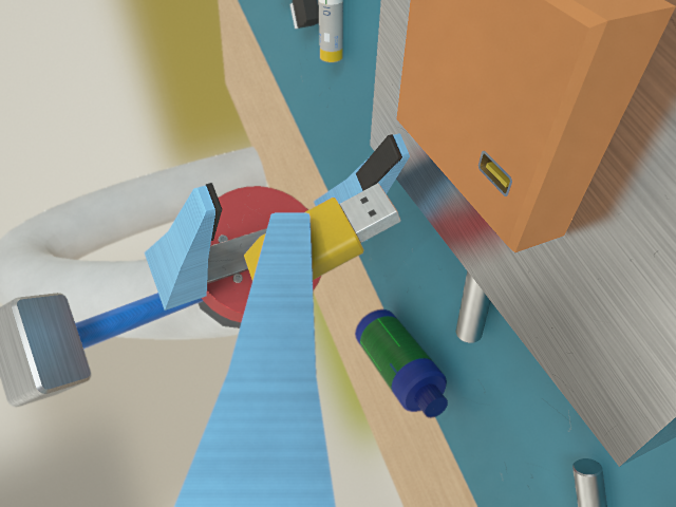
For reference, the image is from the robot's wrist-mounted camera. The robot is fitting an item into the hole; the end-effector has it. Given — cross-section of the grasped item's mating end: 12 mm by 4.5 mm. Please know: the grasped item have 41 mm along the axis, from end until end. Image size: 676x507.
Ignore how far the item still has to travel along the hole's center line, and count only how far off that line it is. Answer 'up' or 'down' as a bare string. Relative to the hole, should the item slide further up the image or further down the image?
down

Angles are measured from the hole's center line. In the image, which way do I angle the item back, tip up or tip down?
Tip down

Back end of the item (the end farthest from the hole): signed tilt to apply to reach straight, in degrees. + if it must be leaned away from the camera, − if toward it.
-17°

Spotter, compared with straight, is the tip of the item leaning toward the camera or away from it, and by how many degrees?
Toward the camera, 17°

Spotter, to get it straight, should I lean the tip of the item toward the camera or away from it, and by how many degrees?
Away from the camera, 17°

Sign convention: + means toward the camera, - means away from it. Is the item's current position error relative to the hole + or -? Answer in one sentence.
The error is -.

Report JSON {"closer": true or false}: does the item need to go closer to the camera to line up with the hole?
{"closer": true}

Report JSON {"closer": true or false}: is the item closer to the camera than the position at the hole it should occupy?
{"closer": false}
